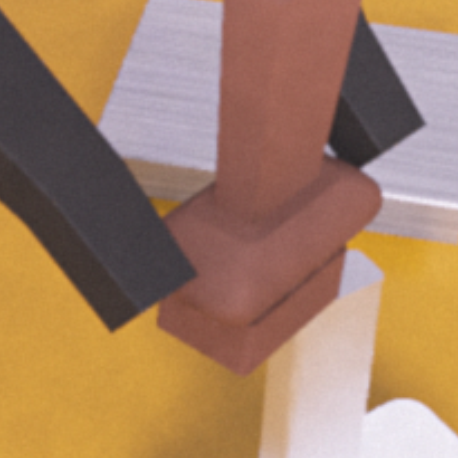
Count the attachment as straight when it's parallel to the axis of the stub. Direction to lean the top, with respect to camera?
Toward the camera.
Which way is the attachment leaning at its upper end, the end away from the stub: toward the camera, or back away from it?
Back away from it
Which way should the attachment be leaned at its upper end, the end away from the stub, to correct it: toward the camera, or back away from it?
Toward the camera
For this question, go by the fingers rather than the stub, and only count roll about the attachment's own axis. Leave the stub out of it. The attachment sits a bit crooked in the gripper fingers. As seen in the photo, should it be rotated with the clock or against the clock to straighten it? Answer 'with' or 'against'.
with
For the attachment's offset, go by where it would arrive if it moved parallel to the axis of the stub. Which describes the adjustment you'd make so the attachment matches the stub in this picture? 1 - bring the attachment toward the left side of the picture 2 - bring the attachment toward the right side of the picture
2
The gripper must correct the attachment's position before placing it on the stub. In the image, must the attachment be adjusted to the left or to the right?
To the right
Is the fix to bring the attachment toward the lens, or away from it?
Away from the lens, 12 mm.
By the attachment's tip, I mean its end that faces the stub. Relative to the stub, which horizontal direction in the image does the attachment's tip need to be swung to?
Right
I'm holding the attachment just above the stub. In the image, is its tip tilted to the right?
No
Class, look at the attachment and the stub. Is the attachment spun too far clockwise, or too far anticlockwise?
anticlockwise
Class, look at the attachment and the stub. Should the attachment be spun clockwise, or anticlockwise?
clockwise
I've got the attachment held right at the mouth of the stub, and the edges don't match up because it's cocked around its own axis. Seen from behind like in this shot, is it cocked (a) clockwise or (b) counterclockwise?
b
